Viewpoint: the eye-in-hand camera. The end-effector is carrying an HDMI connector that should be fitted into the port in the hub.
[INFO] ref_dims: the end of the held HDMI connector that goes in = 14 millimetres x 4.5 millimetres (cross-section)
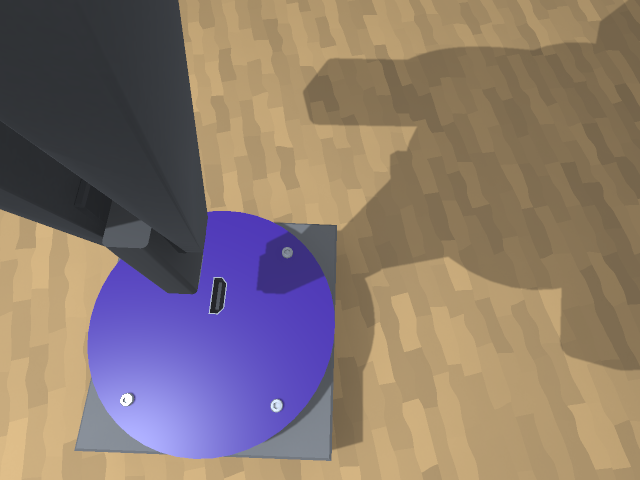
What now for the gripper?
It's lined up and straight, so slide it straight in.
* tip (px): (194, 269)
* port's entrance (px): (218, 295)
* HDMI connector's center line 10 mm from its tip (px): (185, 259)
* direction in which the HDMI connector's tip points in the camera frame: [-0.03, 0.36, 0.93]
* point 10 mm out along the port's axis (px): (212, 289)
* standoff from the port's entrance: 36.1 mm
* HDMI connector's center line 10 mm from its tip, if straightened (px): (185, 259)
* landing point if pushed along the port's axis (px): (218, 295)
